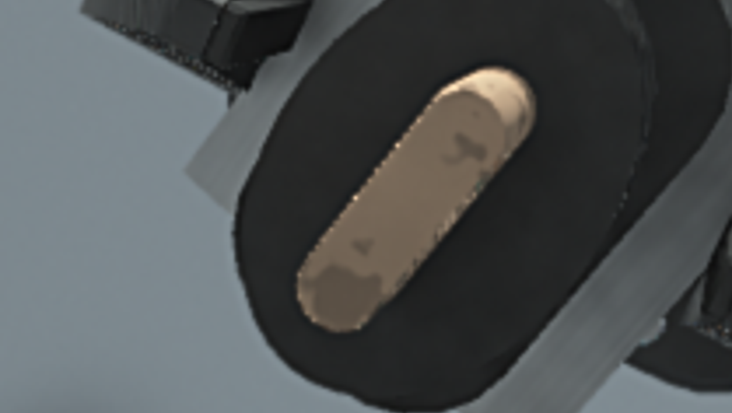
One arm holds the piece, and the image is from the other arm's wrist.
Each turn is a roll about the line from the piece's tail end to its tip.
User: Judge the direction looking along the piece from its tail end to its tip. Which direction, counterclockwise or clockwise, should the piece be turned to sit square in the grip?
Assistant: Clockwise
